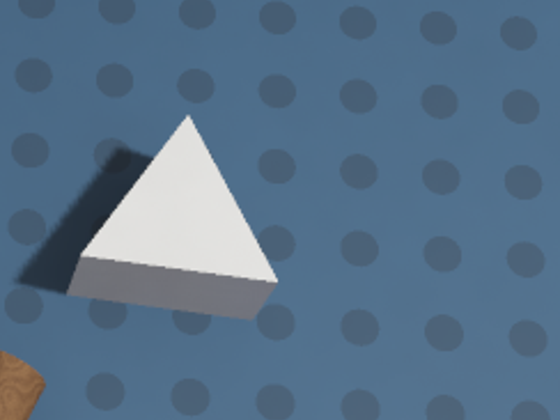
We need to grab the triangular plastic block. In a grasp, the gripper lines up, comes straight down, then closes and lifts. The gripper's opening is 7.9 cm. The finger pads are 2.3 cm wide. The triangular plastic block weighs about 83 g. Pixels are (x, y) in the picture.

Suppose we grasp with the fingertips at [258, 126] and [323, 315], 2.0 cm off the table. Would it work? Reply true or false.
false
